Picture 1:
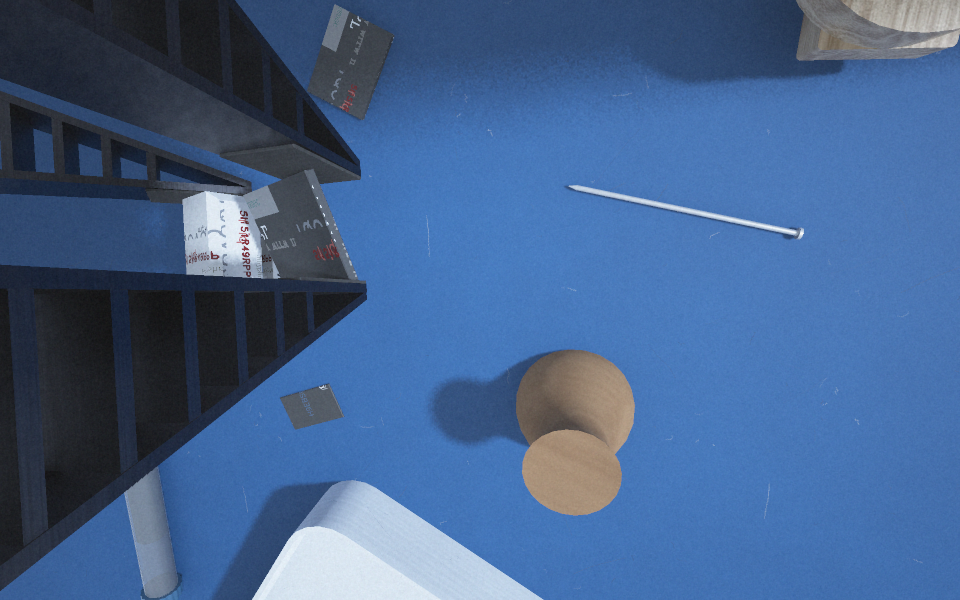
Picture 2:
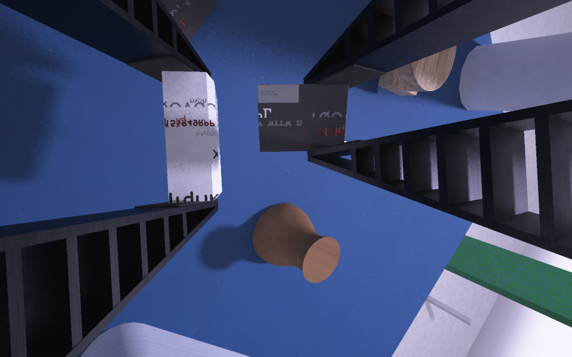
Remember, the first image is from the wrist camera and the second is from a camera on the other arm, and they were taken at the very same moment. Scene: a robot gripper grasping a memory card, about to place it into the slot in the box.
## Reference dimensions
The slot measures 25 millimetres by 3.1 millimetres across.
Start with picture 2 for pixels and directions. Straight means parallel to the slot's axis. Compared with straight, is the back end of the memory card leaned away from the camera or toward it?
Toward the camera
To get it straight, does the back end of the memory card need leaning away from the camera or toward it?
Away from the camera
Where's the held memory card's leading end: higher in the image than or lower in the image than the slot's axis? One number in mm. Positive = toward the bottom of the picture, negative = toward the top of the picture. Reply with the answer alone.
-9.8
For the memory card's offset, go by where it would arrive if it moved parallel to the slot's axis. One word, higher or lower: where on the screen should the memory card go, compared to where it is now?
lower
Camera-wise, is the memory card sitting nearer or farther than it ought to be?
nearer
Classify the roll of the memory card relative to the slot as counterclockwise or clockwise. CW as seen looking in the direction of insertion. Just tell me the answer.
counterclockwise
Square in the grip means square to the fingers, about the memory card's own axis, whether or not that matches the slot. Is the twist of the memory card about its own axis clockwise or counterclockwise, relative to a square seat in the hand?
counterclockwise
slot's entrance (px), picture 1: (268, 278)
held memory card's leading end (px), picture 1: (268, 240)
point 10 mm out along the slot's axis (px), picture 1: (288, 276)
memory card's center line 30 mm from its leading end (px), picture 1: (328, 228)
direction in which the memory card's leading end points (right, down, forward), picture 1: [-0.72, -0.01, 0.69]
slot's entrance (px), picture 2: (218, 146)
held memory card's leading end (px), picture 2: (258, 119)
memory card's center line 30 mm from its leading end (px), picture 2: (340, 118)
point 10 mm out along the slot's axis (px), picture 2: (245, 146)
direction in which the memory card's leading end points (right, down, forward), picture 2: [-1.00, 0.03, -0.06]
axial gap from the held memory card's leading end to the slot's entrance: 14.8 mm
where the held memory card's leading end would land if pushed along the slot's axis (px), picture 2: (216, 119)
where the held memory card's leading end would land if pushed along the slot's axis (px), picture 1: (238, 246)
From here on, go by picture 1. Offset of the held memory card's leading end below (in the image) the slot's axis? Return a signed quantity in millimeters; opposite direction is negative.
-9.8
